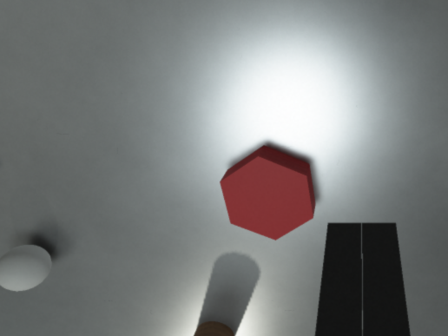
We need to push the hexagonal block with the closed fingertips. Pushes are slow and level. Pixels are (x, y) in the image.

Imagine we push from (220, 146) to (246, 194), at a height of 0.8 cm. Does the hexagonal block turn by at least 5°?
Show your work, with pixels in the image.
In the image, it goes mostly down.
The center of mass is at (269, 193).
The push's line passes left of the center of mass.
Pushing down, left of the center of mass, turns it counterclockwise.
Answer: Yes
